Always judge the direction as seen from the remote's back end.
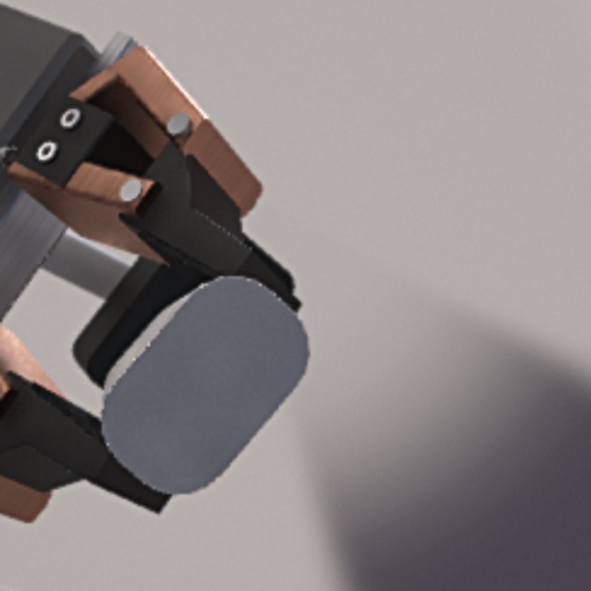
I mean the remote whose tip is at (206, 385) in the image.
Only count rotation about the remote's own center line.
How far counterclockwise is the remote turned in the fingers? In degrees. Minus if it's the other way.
6
